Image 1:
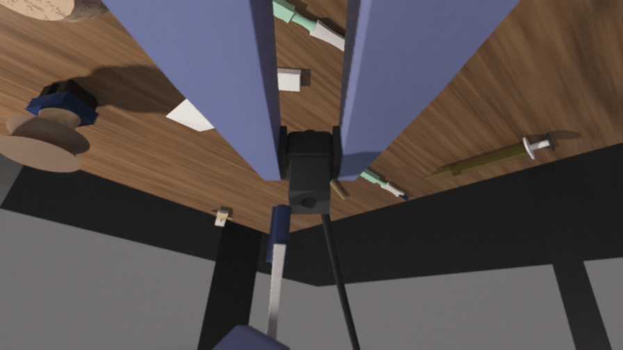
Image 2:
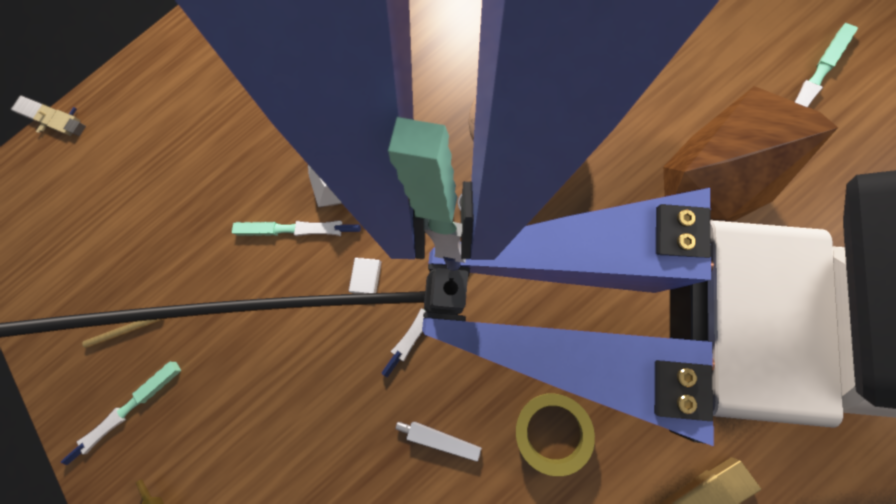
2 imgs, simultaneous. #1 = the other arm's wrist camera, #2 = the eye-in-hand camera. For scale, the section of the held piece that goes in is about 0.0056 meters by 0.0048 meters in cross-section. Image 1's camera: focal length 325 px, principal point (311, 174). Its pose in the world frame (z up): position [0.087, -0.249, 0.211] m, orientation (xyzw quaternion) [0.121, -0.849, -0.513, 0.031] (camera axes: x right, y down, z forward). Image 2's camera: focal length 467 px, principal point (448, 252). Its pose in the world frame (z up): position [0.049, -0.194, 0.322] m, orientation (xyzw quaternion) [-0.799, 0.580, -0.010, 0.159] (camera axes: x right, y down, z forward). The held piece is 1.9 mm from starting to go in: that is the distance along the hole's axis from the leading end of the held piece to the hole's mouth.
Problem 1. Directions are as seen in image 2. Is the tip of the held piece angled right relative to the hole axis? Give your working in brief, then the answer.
Tip at (453, 263)
50 mm back along its center line: (440, 219)
If it were straight, that would be at (480, 230)
The difference has a component of 39.1 px left
At about 4.42 px/mm, that's 39.1 / 4.42 = 8.8 mm
Its rear end leans asin(8.8 / 50) = 10° that way, so its tip points right
Final answer: yes
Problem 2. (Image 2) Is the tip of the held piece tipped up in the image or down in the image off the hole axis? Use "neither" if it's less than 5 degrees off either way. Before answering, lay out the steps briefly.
Tip at (453, 263)
50 mm back along its center line: (440, 219)
If it were straight, that would be at (480, 230)
The difference has a component of 10.8 px up in the image
At about 4.34 px/mm, that's 10.8 / 4.34 = 2.5 mm
Its rear end leans asin(2.5 / 50) = 3° that way, so its tip points down in the image
Final answer: neither
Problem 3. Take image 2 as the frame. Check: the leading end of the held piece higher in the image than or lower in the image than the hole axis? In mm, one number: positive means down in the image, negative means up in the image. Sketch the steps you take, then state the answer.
Tip at (453, 263), hole at (450, 287)
Gap along the axis ≈ 1.9 mm
Pushed straight in, it lands at (452, 264)
Its miss has a component of 23.2 px up in the image
Scale that way ≈ 3.0 px/mm
Offset = 23.2 / 3.0 = 7.7 mm
Final answer: -7.7
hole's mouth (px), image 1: (309, 202)
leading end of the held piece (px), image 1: (283, 208)
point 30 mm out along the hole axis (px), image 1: (309, 301)
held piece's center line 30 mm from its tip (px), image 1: (273, 316)
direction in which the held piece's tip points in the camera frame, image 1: [0.03, -0.83, 0.56]
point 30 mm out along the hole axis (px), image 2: (463, 276)
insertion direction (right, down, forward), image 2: [-0.11, 0.17, 0.98]
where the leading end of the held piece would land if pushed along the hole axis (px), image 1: (283, 203)
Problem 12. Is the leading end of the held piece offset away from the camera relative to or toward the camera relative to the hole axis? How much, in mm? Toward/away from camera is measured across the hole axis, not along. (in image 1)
away, 0.5 mm
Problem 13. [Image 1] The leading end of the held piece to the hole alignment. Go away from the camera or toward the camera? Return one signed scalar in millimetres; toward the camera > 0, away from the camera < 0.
0.5
